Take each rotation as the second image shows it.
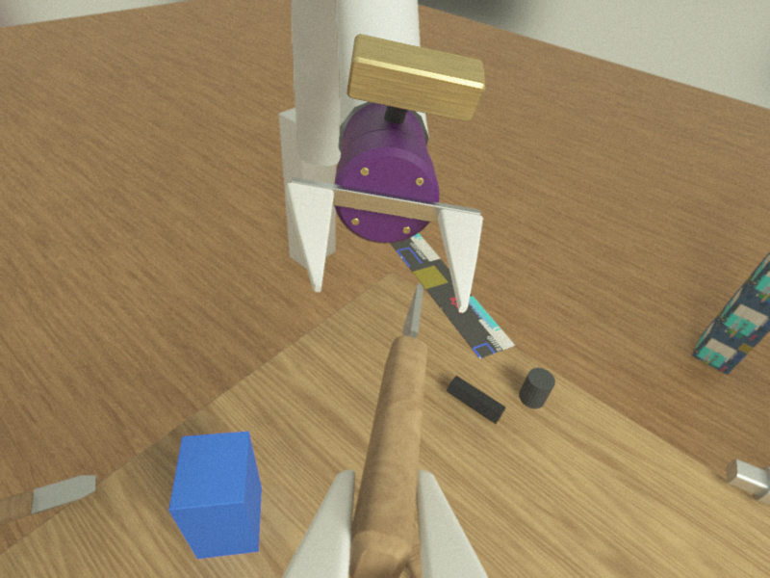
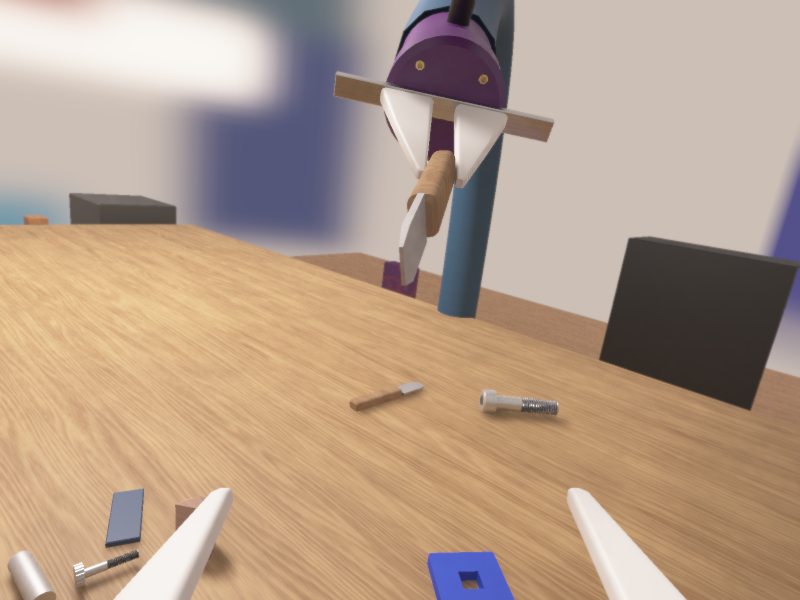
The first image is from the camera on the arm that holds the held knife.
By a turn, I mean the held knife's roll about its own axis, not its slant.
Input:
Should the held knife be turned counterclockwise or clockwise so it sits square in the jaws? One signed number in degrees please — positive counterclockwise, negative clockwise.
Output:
-15
